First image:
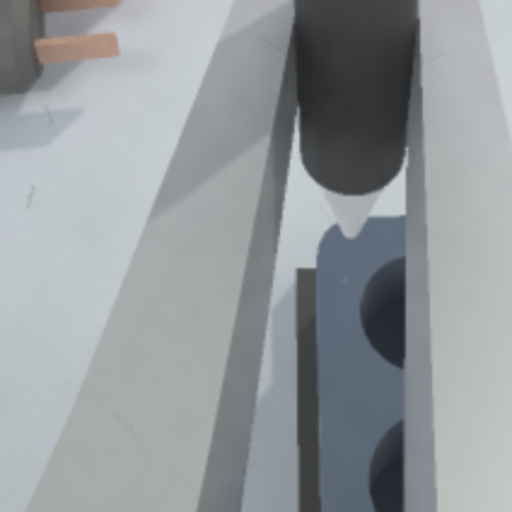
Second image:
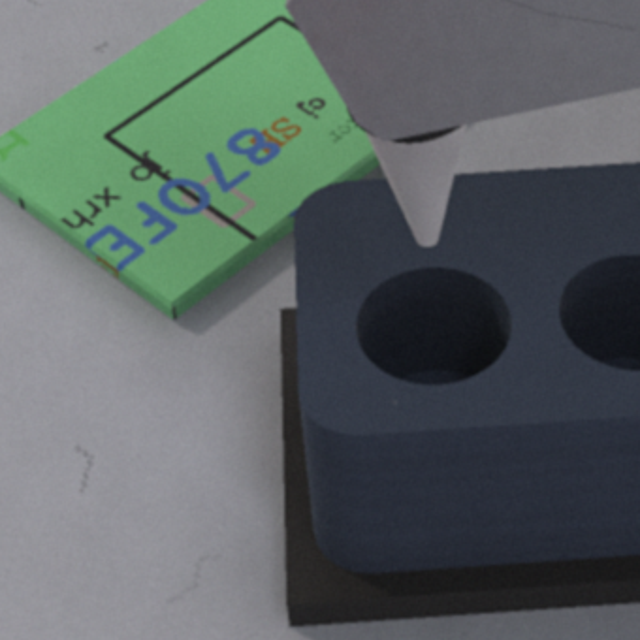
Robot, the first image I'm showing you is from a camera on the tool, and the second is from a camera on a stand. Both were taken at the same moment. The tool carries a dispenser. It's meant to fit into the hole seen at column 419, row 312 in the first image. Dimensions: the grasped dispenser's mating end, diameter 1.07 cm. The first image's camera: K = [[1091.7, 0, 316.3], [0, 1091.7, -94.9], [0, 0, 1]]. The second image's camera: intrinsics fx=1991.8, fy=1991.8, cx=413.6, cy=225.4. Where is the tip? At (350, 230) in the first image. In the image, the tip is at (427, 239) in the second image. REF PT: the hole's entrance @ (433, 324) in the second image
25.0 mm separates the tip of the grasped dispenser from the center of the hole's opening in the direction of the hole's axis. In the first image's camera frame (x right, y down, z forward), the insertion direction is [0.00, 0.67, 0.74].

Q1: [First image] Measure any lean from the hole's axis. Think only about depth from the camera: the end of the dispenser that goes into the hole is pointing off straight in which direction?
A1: Toward the camera
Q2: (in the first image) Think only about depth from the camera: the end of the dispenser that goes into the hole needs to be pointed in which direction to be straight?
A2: Away from the camera
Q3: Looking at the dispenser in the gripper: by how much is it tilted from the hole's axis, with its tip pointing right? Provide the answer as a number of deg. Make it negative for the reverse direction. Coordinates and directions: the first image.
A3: 1
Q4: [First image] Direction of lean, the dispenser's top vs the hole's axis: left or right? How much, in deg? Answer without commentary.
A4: left, 1°
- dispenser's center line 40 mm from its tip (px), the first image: (355, 40)
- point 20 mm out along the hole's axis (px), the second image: (429, 198)
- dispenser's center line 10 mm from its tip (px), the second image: (420, 167)
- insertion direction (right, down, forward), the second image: [0.03, 0.70, 0.72]
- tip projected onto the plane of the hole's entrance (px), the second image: (432, 398)
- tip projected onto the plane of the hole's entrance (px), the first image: (346, 308)
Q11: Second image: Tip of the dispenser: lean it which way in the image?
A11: Left
